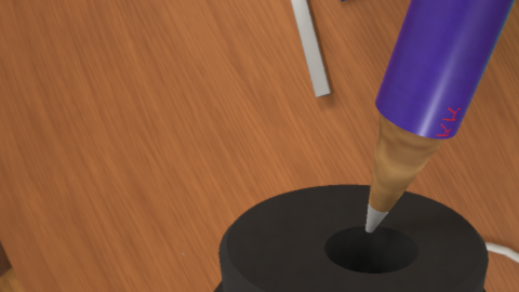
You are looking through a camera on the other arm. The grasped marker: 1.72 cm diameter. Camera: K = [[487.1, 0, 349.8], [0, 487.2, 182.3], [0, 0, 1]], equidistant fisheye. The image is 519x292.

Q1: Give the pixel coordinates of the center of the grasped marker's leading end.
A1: (369, 230)
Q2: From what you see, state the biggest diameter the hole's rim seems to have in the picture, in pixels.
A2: 94 px
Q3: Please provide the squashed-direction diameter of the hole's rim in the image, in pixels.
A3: 47 px
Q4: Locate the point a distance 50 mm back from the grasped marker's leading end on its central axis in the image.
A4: (452, 25)
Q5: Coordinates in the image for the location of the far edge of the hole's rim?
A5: (372, 226)
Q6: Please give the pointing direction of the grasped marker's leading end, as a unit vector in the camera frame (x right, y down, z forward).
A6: [-0.28, 0.78, 0.55]
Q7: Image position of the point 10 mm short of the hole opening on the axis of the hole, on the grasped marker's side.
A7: (373, 206)
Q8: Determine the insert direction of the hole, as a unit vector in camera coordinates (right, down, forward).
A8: [-0.02, 0.92, 0.38]
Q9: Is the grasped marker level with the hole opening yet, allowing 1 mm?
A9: yes
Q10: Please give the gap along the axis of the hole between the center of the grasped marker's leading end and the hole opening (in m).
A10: 0.0004 m
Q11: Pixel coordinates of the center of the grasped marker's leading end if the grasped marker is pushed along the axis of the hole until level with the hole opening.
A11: (369, 231)
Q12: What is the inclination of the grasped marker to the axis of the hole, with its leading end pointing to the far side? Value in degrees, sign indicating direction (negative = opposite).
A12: 12
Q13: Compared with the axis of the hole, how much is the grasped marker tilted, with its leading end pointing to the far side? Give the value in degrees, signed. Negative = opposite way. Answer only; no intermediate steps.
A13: 12
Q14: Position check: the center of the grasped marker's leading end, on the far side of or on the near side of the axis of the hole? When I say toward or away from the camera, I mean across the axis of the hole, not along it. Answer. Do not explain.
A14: far side
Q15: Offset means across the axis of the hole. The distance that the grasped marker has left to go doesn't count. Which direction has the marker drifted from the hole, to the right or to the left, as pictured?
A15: It has drifted to the left.
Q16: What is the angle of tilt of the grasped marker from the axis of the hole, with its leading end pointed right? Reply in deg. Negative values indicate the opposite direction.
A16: -16
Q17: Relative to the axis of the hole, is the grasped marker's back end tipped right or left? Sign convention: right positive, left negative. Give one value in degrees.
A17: 16
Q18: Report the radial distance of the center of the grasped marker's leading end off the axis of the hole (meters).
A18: 0.0073 m
